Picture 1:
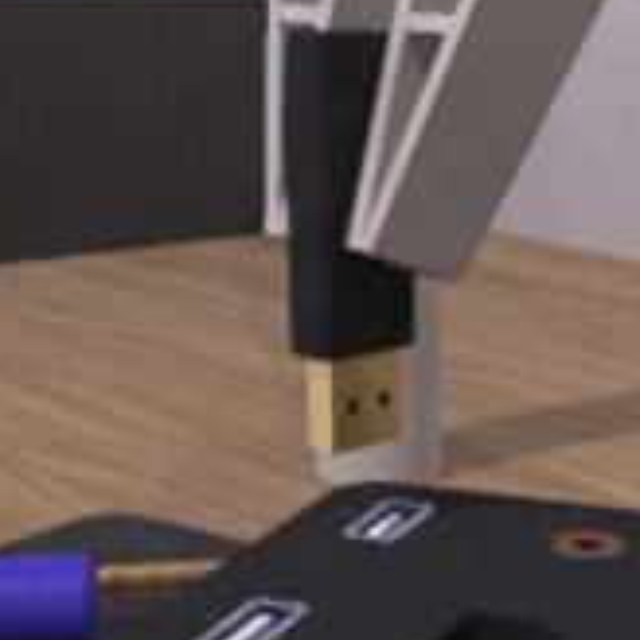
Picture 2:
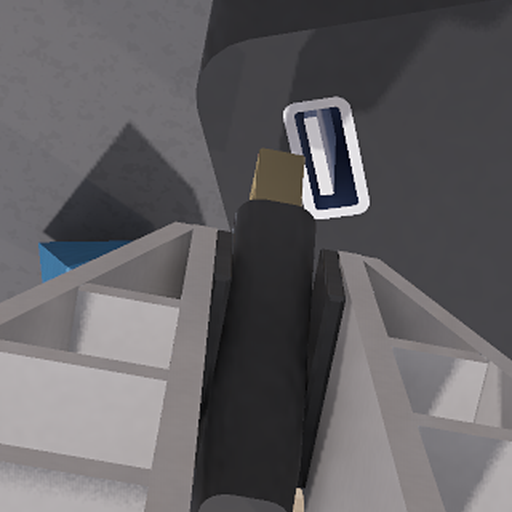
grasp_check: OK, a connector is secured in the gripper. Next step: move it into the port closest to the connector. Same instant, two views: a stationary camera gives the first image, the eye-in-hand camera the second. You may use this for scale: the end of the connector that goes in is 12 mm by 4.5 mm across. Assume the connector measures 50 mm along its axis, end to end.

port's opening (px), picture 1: (389, 520)
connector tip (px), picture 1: (356, 443)
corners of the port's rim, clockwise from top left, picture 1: (351, 533), (391, 503), (425, 507), (387, 538)
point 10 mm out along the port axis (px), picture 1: (388, 444)
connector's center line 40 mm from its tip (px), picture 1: (350, 116)
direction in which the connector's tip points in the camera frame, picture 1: [-0.04, 0.94, 0.33]
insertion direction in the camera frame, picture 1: [-0.04, 0.94, 0.34]
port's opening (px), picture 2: (327, 159)
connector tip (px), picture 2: (272, 201)
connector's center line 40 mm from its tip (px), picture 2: (242, 479)
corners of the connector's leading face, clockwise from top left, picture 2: (260, 146), (305, 154), (283, 253), (239, 245)
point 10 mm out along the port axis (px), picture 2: (324, 214)
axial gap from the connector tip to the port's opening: 9.1 mm
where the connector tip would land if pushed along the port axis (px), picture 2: (276, 152)
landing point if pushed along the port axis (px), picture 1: (358, 511)

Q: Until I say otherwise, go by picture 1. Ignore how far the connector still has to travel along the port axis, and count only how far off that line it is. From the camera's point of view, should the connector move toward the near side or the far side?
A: Toward the near side.

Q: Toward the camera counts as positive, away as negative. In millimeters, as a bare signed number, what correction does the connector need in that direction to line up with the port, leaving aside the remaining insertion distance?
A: 3.6

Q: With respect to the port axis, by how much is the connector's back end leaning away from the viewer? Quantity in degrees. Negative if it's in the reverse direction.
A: 1

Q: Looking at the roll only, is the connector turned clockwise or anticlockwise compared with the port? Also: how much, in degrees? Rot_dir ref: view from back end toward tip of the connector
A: clockwise, 22°

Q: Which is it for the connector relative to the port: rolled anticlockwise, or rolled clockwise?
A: clockwise

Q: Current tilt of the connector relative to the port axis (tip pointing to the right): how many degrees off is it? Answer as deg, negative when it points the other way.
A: 0

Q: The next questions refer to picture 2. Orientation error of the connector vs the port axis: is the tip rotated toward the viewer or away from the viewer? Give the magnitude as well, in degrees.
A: away, 1°

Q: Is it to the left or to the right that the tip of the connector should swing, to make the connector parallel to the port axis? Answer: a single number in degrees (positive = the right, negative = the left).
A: 0

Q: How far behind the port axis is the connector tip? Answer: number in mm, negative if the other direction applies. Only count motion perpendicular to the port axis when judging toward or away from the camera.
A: -0.5

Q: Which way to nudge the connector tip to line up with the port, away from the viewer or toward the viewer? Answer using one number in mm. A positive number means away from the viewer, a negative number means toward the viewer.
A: 0.5
